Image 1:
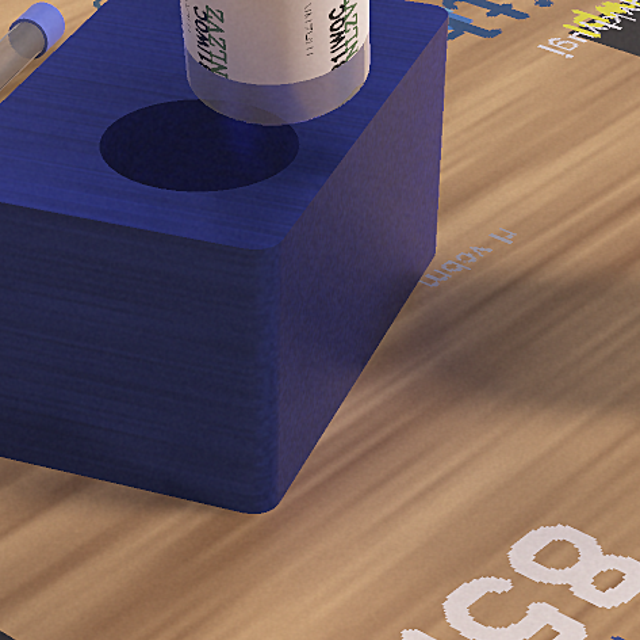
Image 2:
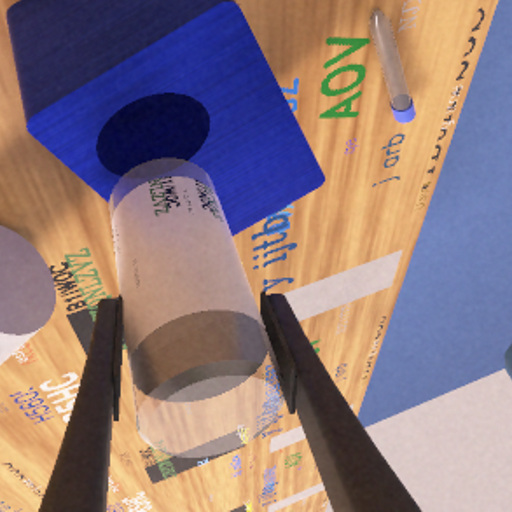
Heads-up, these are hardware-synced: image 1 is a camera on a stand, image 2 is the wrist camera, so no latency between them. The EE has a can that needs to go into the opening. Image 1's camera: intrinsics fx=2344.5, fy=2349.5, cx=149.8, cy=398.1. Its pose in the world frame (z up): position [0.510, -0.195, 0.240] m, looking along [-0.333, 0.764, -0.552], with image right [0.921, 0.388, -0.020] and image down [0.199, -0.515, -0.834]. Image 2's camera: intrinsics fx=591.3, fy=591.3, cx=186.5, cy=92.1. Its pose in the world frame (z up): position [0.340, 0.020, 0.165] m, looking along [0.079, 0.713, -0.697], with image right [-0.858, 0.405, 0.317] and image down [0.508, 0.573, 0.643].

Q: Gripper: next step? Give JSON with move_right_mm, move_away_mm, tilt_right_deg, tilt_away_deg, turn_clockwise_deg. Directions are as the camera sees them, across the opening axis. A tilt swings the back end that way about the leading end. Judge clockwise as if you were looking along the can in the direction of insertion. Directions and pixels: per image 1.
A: {"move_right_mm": -14.1, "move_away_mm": -12.6, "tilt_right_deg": 3, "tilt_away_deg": 13, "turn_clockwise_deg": 0}
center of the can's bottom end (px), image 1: (278, 73)
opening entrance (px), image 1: (199, 143)
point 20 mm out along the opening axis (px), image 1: (198, 40)
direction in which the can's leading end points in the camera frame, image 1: [0.08, 0.69, 0.72]
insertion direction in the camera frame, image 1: [0.02, 0.83, 0.55]
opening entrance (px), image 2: (154, 137)
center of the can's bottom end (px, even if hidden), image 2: (161, 196)
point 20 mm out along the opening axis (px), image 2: (174, 188)
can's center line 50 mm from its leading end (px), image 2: (194, 331)
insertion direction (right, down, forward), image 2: [-0.32, -0.64, 0.70]
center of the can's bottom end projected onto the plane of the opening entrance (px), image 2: (154, 178)
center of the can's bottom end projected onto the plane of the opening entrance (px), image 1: (277, 111)
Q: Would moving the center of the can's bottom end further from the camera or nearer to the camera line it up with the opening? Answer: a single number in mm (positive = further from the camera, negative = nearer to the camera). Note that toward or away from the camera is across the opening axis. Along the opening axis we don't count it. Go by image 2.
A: -18
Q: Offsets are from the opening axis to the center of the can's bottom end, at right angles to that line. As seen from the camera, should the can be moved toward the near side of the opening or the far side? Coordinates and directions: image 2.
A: near
